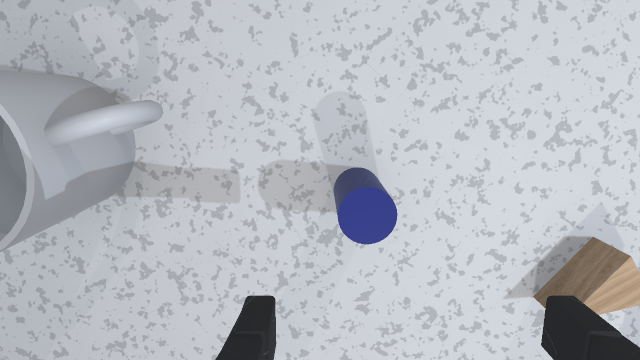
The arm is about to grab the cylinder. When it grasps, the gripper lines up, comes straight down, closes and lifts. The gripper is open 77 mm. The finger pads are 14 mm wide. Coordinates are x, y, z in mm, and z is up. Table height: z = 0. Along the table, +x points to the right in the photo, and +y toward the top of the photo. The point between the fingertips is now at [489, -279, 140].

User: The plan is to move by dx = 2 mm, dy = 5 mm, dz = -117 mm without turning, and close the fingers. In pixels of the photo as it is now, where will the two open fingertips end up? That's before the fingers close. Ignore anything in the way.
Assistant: [299, 202] and [436, 202]

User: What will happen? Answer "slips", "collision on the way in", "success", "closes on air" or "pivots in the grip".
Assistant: success

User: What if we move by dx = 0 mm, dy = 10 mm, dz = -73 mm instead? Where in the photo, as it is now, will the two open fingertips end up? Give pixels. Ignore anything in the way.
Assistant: [291, 214] and [460, 214]

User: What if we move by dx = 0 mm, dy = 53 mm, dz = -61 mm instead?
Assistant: [288, 121] and [477, 122]
